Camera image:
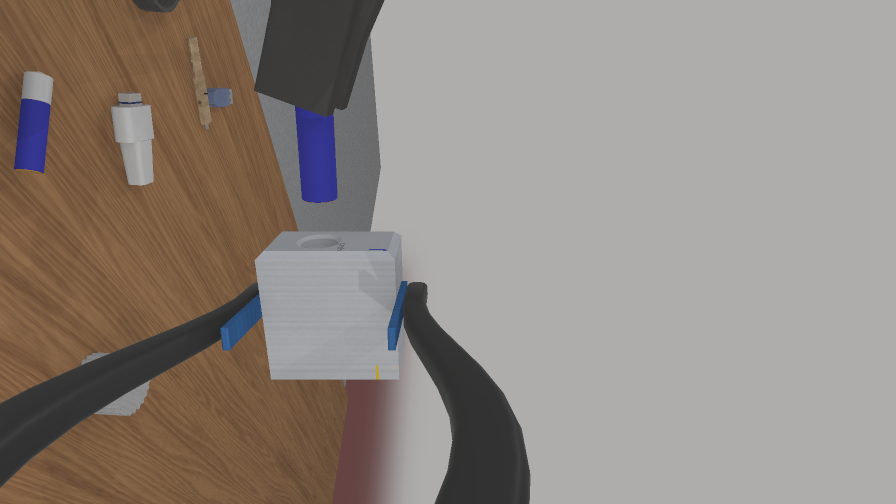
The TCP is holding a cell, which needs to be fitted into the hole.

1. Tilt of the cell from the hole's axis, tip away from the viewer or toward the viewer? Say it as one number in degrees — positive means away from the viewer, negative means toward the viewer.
+1
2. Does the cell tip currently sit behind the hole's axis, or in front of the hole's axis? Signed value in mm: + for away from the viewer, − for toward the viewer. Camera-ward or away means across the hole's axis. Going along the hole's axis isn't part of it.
-4.3
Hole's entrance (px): (319, 241)
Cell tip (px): (319, 198)
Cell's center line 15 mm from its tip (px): (316, 148)
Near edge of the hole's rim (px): (319, 247)
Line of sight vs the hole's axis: 71°
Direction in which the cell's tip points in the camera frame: [-0.03, 0.93, 0.36]
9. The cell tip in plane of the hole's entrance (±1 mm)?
No
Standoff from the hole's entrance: 14.8 mm
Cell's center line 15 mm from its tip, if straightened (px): (315, 148)
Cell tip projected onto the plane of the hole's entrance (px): (323, 245)
